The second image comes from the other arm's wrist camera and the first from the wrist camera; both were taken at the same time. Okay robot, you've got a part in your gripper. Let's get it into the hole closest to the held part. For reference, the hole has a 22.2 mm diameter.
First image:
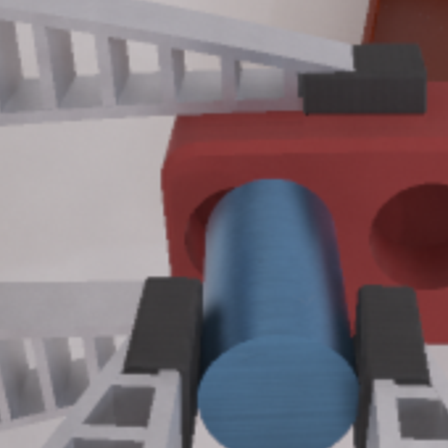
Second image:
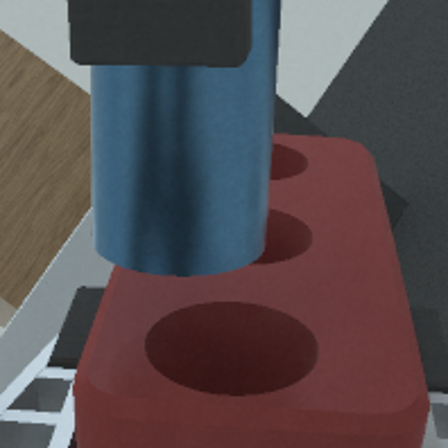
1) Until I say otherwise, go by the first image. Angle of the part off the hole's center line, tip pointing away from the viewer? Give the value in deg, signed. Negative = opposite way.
0
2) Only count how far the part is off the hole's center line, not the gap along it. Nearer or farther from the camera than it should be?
nearer
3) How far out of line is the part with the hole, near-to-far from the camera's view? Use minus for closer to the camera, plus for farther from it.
-8.0 mm
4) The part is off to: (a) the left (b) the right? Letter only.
b
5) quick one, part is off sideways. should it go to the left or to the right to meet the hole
to the left
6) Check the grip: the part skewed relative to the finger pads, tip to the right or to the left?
Left
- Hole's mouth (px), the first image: [245, 241]
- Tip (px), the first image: [271, 236]
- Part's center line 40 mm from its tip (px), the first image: [278, 383]
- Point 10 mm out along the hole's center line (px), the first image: [242, 269]
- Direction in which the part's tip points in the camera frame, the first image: [0.03, -0.60, 0.80]
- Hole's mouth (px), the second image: [232, 344]
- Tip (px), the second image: [179, 239]
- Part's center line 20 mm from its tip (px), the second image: [183, 85]
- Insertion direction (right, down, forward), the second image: [-0.02, 0.83, 0.55]
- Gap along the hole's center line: 1.19 cm
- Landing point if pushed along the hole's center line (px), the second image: [178, 320]
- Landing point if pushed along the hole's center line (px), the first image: [272, 204]
